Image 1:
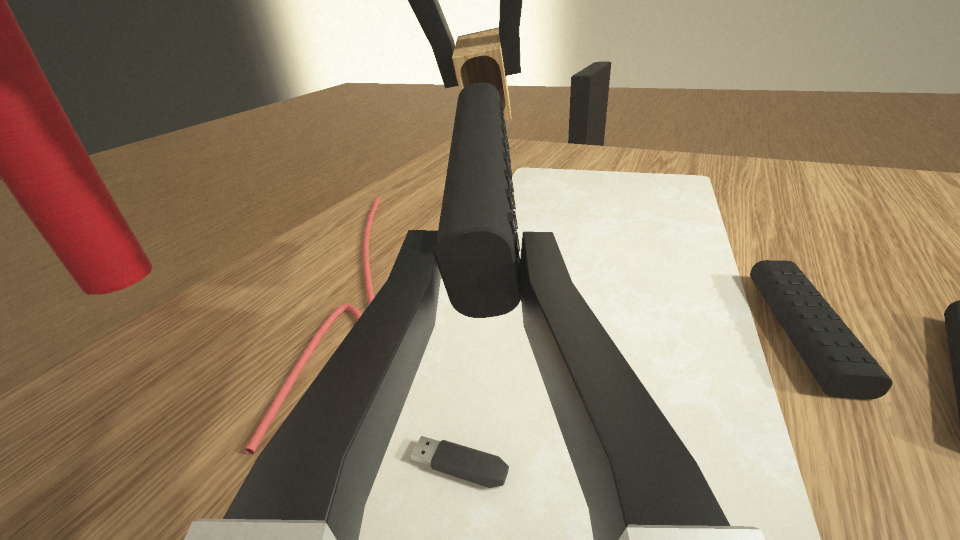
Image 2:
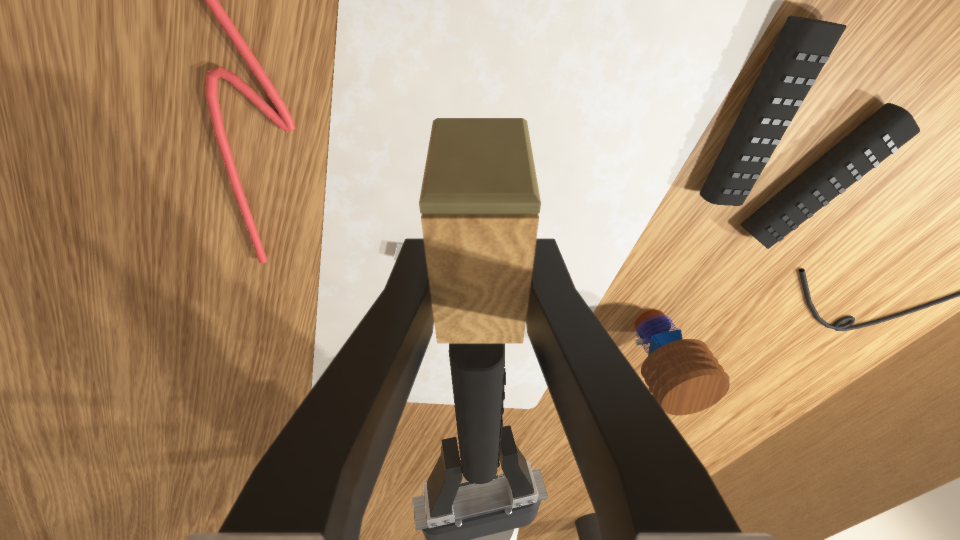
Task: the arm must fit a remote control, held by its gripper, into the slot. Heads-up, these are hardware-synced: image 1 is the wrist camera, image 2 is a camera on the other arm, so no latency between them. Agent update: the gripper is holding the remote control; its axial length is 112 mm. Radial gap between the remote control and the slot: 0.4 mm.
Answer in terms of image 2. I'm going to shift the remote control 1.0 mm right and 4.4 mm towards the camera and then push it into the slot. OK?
Yes. It's already straight, so go ahead.
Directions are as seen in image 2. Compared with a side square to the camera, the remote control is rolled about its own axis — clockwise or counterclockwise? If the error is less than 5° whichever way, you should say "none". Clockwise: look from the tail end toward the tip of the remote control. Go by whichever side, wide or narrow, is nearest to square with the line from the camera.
none
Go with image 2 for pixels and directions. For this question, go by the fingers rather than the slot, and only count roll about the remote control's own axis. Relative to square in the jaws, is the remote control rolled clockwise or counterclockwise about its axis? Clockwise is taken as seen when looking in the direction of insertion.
counterclockwise
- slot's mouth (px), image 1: (483, 90)
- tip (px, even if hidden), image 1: (482, 116)
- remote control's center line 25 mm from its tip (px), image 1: (481, 138)
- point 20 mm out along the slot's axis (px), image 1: (482, 103)
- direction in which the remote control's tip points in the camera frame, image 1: [0.01, -0.65, 0.76]
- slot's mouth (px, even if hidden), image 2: (480, 296)
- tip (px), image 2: (477, 332)
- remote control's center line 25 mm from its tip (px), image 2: (477, 370)
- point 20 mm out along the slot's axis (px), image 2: (480, 335)
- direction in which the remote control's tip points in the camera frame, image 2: [-0.01, -0.70, -0.72]
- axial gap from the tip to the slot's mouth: 24.2 mm
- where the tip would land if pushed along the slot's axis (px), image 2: (476, 285)
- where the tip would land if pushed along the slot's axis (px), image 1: (482, 99)
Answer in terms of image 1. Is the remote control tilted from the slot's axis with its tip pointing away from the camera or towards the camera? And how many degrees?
0°
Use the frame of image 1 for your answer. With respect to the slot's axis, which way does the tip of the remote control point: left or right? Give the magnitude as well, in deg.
0°
